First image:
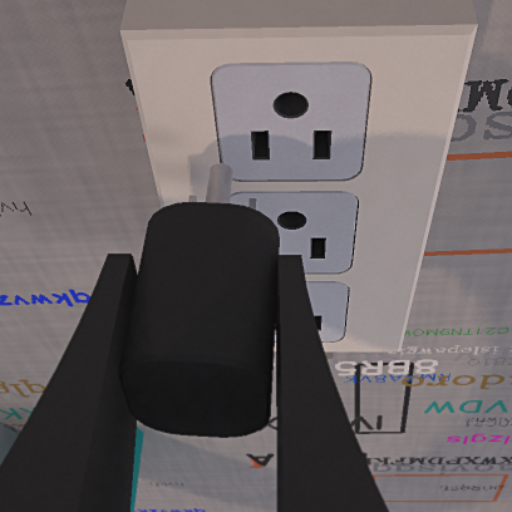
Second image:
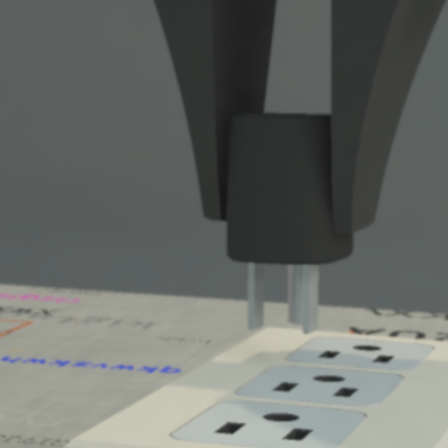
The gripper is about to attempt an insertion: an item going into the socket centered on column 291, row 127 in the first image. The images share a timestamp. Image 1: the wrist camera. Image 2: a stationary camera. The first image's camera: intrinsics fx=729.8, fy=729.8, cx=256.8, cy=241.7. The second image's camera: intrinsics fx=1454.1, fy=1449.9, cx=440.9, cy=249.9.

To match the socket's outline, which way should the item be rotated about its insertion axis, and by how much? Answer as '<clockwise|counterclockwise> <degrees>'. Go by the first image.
counterclockwise 2.5

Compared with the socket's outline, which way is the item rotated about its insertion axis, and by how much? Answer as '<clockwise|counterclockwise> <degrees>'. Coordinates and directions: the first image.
clockwise 2.5

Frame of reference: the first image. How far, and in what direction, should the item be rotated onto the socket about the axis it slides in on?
2.5 degrees counterclockwise

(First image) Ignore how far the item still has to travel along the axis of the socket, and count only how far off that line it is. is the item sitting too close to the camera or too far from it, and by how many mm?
too far from the camera, 12 mm

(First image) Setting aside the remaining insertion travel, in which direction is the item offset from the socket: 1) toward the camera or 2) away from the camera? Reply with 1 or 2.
2

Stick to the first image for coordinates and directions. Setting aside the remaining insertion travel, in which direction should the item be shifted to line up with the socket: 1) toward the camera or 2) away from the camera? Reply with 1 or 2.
1

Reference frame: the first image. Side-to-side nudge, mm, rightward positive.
13 mm

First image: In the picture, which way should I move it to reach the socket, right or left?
right

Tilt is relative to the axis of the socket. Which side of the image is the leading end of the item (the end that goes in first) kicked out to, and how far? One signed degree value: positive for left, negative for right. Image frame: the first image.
-1.8°

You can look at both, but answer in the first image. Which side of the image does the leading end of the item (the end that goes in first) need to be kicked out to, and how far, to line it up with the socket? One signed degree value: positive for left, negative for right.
1.8°

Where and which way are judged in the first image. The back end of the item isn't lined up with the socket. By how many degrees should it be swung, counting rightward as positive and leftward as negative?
+1.8°
